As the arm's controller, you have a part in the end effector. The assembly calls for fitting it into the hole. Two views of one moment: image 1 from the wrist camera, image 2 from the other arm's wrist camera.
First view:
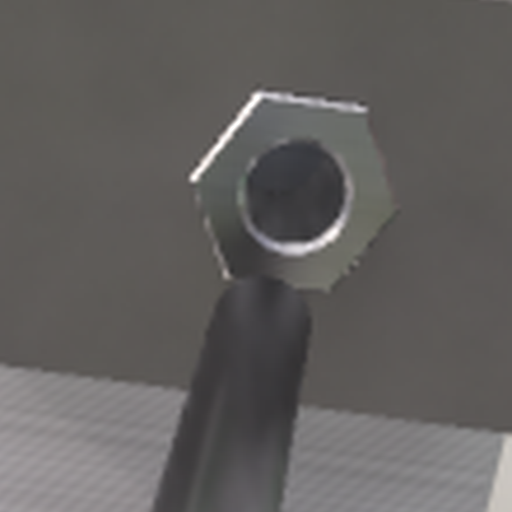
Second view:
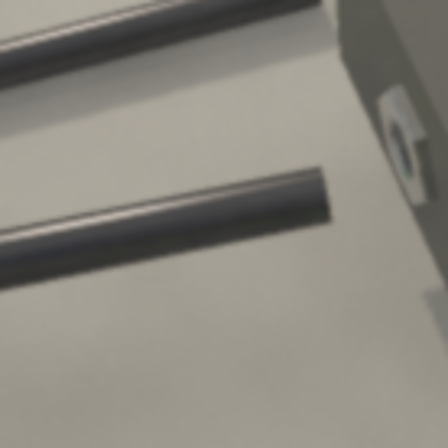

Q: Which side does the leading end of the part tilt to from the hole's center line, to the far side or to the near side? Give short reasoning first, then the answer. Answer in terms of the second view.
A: If it were straight, the part would be seen about 82° from end-on
It's seen about 86° from end-on
Its tail end leans 86 - 82 = 4° to the far side, so its leading end points to the near side
=> Near side
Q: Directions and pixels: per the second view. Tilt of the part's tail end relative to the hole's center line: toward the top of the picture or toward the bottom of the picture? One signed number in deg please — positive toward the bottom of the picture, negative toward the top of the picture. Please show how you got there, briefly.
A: Leading end at [326, 194]
30 mm back along its center line: [133, 233]
If it were straight, that would be at [139, 255]
The difference has a component of 22.6 px toward the top of the picture
At about 6.61 px/mm, that's 22.6 / 6.61 = 3.4 mm
Its tail end leans asin(3.4 / 30) = 7° that way, so its leading end points toward the bottom of the picture
=> -7
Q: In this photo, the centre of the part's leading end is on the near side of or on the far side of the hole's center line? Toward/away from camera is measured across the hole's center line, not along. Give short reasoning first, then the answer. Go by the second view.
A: The second view: leading end at [326, 194], hole at [400, 149]
The first view: leading end at [261, 325], hole at [295, 195]
Let g be the gap along the axis, d the offset away from the second view's camera, and s the offset downward in the second view
s ≈ 3.0 mm
In the second view it looks 13.2 mm out along the axis: 0.98 g + 0.2 d = 13.2
In the first view it looks -6.6 mm across the axis (right is positive): -0.88 d + 0.47 s = -6.6
Solving: g = 11.6 mm, d = 9.1 mm
=> Far side
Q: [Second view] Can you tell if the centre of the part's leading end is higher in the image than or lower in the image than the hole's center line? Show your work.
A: Leading end at [326, 194], hole at [400, 149]
Gap along the axis ≈ 11.6 mm
Pushed straight in, it lands at [395, 171]
Its miss has a component of 19.8 px toward the bottom of the picture
Scale that way ≈ 6.51 px/mm
Offset = 19.8 / 6.51 = 3.0 mm
=> Lower
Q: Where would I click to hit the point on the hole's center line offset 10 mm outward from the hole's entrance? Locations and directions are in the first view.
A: [304, 223]
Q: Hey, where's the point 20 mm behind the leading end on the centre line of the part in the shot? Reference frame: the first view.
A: [245, 391]
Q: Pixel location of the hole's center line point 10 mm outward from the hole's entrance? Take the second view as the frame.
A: [338, 169]
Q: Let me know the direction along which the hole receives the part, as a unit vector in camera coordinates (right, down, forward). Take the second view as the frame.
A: [0.93, -0.30, 0.22]
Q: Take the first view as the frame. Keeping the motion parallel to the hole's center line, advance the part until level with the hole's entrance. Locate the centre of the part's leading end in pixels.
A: [253, 289]
